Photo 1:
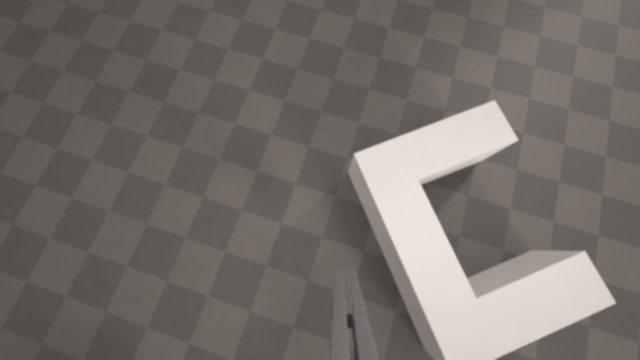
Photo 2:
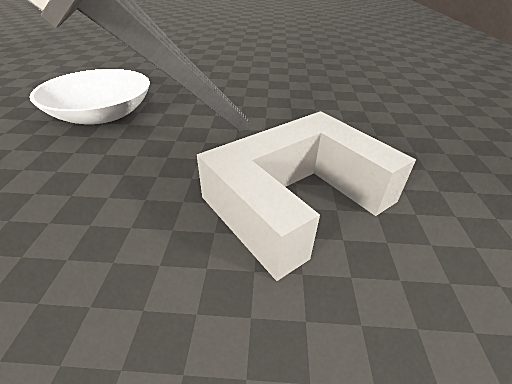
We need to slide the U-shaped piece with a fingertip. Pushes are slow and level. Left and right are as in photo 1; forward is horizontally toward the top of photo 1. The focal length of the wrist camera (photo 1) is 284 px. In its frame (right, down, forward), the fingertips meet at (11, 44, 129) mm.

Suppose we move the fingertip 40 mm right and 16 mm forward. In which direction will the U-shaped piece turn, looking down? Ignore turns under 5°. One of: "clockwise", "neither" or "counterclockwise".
neither
